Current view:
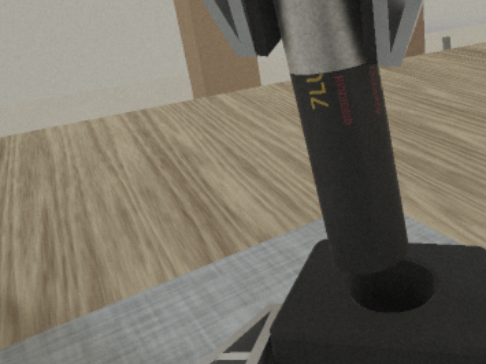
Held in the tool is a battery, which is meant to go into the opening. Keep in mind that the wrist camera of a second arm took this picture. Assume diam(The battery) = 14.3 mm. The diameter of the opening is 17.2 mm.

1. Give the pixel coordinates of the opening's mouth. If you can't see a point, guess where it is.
[392, 281]
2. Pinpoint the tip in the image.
[371, 253]
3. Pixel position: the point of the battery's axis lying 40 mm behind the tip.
[328, 36]
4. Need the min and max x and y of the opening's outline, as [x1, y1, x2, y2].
[349, 257, 435, 310]
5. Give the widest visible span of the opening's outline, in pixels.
87 px
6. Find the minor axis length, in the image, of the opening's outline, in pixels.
53 px
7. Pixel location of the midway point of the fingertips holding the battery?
[329, 40]
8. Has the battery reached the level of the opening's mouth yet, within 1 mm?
no
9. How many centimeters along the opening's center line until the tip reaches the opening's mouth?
0.91 cm
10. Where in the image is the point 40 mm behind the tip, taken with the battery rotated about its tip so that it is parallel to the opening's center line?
[356, 34]
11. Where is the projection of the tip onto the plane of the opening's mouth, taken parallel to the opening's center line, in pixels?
[373, 294]
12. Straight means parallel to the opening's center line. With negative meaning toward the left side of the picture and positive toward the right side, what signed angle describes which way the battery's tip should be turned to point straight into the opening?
-6.5°
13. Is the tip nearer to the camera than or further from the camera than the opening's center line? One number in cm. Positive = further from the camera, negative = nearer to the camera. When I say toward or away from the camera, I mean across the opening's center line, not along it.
-0.34
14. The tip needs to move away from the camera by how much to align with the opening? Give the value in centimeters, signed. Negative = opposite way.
0.34
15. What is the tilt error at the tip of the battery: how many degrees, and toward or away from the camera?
1.6° toward the camera
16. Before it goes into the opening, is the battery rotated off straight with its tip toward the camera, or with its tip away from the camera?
It's rotated with its tip toward the camera.
